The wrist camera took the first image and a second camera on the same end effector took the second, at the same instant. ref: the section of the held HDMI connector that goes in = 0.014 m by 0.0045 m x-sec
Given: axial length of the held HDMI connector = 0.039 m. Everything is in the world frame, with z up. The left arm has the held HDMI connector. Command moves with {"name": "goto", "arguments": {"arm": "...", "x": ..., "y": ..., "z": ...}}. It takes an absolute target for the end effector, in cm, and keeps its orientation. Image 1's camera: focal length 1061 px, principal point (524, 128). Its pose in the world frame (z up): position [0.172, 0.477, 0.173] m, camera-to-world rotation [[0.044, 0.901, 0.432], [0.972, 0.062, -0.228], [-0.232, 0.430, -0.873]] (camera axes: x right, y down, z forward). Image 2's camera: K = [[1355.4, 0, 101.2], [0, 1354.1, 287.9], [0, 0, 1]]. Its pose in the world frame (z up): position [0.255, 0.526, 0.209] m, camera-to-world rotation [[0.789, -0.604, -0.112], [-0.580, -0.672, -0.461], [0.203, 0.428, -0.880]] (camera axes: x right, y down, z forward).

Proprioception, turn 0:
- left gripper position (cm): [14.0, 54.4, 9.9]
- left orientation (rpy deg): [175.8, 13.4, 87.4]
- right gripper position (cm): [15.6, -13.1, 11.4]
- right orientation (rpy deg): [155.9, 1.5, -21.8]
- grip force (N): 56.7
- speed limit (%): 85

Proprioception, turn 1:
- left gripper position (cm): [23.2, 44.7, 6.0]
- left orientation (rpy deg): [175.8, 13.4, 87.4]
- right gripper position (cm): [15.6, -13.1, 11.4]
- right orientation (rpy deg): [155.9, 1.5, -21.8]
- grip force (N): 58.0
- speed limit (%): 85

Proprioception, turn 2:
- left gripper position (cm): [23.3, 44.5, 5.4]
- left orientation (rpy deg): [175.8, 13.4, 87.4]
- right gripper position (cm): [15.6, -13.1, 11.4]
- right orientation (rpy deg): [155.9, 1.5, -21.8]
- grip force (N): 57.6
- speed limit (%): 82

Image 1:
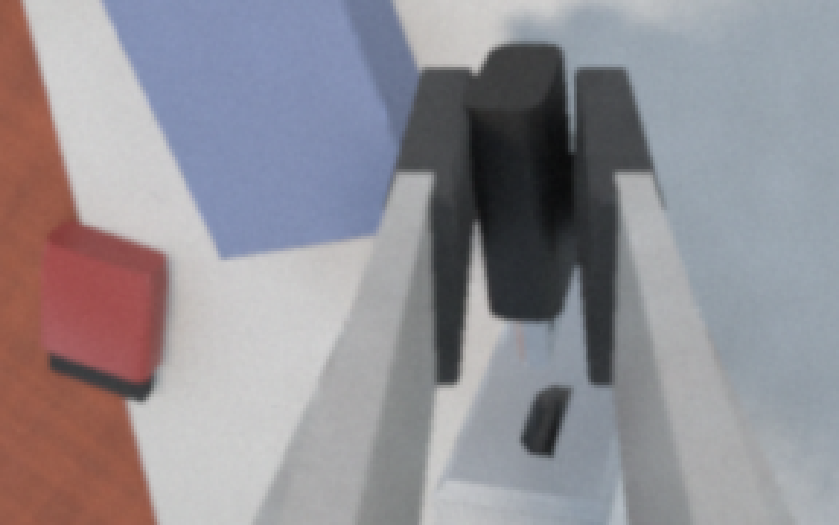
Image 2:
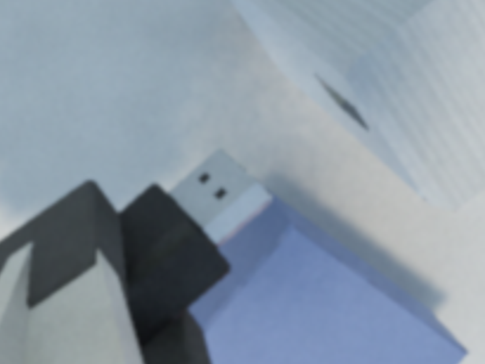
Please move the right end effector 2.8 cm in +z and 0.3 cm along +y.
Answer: {"name": "goto", "arguments": {"arm": "right", "x": 15.6, "y": -12.8, "z": 14.2}}
